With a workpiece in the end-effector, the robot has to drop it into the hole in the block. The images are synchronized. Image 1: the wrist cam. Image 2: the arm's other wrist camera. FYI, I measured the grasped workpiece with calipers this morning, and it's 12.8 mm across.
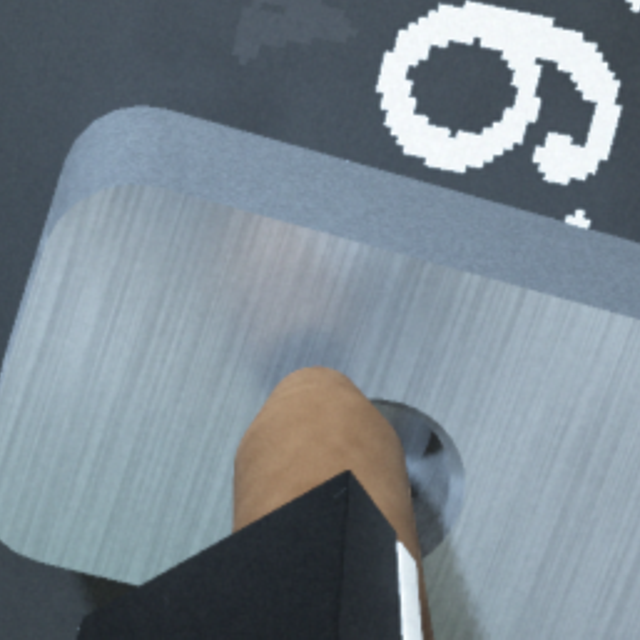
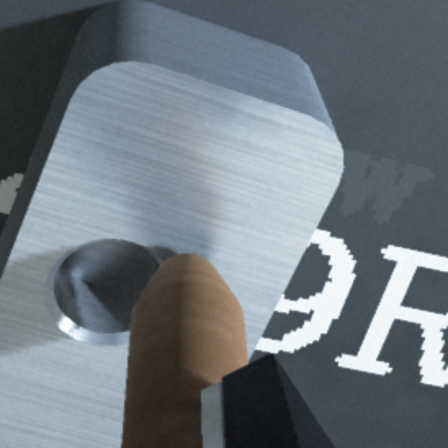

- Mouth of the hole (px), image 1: (368, 489)
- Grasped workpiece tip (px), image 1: (315, 409)
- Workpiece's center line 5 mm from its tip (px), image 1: (318, 448)
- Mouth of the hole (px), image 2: (110, 293)
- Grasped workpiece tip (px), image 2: (187, 280)
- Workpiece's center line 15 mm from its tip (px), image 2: (188, 369)
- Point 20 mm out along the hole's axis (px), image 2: (106, 422)
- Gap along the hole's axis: 0.3 cm
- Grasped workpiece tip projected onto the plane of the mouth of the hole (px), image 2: (185, 264)
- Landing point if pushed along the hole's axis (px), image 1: (312, 389)

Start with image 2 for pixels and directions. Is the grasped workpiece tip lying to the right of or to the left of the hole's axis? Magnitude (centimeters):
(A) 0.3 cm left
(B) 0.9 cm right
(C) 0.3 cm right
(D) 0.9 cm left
B

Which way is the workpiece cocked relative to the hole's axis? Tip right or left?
Right

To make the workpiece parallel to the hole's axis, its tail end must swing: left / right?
Right

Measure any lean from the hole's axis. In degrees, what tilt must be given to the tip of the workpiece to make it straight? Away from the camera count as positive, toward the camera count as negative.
-3°

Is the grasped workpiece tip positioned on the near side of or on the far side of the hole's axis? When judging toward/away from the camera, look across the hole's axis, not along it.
Near side
